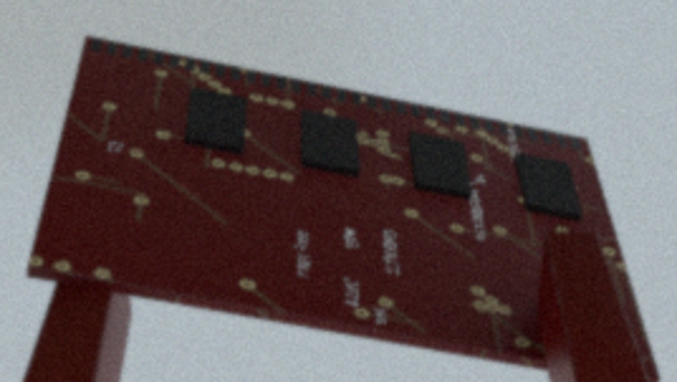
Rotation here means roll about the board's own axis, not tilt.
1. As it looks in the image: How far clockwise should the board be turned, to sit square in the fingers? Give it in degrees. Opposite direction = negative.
-14

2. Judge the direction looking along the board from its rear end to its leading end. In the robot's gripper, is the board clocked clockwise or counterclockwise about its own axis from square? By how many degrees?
Clockwise, 14°

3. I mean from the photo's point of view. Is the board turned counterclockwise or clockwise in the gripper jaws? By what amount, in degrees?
Clockwise, 14°
